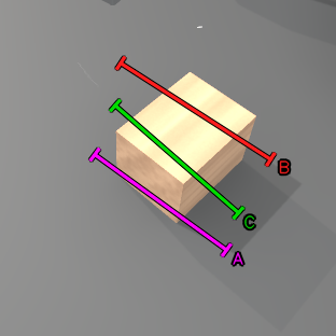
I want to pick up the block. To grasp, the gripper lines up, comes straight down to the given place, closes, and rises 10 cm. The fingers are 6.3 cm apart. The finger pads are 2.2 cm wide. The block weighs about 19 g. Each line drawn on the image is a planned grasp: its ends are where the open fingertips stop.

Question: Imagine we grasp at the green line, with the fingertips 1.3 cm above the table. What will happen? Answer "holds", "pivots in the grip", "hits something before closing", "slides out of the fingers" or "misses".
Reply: holds
